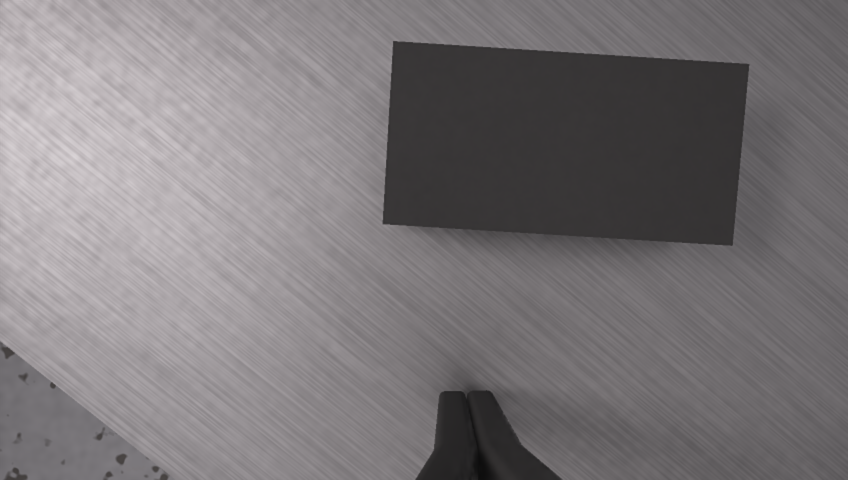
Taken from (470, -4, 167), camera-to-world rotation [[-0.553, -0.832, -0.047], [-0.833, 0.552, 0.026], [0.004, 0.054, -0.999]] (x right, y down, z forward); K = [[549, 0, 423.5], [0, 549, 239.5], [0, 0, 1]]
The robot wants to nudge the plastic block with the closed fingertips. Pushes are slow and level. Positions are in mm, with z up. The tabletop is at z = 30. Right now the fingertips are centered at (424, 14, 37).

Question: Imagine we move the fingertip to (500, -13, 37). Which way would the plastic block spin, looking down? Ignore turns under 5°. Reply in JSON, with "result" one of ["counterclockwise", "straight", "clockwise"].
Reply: {"result": "clockwise"}

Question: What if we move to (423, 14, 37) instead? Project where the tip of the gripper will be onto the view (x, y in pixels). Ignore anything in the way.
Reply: (468, 414)

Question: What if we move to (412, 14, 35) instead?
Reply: (492, 447)
